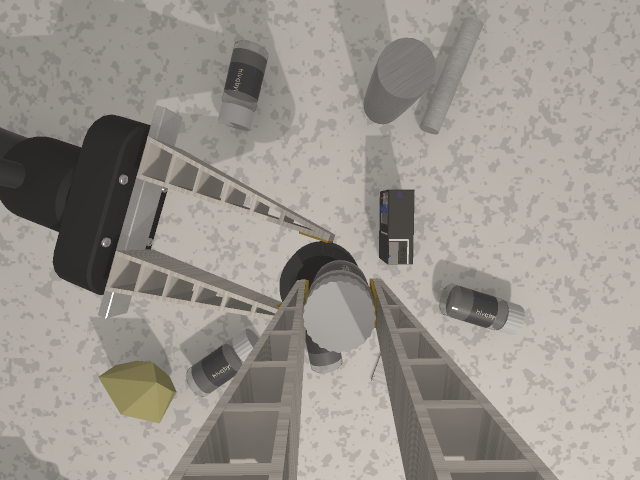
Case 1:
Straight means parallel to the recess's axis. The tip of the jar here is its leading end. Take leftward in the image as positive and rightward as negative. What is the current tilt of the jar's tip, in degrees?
-2°

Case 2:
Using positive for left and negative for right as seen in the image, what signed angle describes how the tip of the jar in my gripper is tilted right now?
-2°

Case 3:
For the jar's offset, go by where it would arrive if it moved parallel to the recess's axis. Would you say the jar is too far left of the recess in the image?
No

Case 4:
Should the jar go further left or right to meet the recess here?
left

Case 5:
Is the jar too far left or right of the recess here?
right

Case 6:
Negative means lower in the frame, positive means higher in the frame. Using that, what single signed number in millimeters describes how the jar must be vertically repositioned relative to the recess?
-0.8 mm
